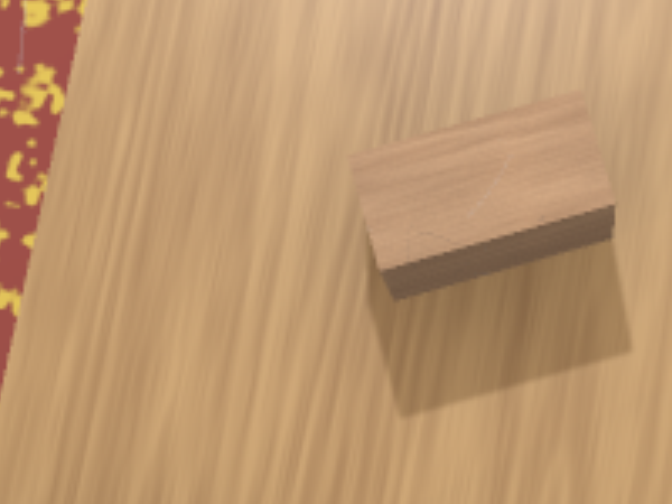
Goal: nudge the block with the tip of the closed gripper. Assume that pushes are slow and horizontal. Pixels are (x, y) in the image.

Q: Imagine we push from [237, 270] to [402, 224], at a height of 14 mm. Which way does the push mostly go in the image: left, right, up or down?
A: right

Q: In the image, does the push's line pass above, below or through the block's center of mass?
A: Through it

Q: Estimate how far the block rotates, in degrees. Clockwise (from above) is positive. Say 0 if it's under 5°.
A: 0
